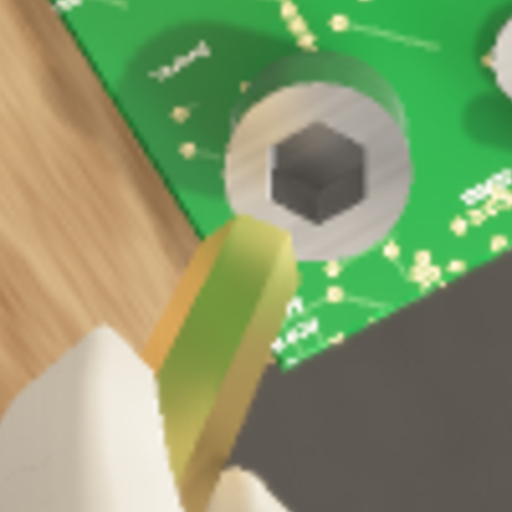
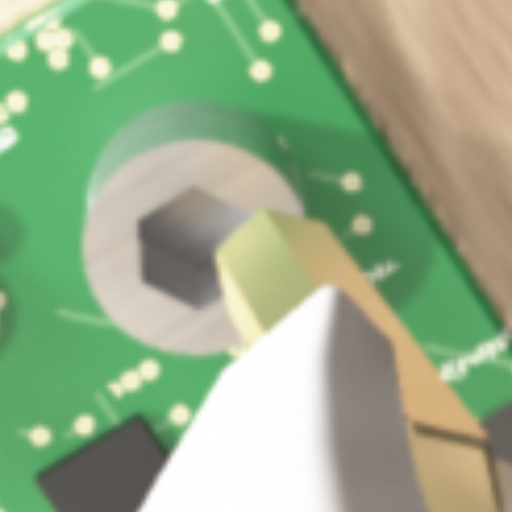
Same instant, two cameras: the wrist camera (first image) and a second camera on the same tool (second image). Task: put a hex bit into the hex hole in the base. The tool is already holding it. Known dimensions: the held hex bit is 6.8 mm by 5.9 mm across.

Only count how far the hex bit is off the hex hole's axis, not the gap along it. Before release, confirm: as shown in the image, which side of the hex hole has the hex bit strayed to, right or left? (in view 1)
Left
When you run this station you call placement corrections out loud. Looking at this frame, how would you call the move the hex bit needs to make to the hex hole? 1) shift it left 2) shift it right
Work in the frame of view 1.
2
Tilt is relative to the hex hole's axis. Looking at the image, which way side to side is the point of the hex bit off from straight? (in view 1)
Right
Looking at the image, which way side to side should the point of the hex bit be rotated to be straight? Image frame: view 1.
Left
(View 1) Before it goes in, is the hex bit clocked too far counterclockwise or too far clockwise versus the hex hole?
counterclockwise
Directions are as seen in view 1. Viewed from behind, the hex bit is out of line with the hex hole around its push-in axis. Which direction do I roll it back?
Clockwise
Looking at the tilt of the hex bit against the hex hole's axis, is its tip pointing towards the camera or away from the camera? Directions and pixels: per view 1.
Towards
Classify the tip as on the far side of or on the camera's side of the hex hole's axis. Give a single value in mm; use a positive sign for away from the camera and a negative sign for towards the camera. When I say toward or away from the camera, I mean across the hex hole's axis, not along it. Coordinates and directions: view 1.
3
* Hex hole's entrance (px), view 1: (317, 173)
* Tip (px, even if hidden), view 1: (251, 259)
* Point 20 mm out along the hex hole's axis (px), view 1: (315, 269)
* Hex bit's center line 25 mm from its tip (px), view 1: (173, 424)
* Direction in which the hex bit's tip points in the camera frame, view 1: [0.21, -0.36, 0.91]
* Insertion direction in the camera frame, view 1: [0.07, -0.32, 0.94]
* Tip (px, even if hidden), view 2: (275, 265)
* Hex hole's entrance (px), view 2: (196, 248)
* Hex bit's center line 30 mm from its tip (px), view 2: (392, 442)
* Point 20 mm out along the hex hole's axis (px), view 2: (199, 366)
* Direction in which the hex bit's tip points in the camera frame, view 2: [-0.21, -0.23, 0.95]
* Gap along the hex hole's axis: 11 mm
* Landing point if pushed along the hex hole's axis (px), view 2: (268, 206)
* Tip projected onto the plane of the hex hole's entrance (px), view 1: (256, 206)
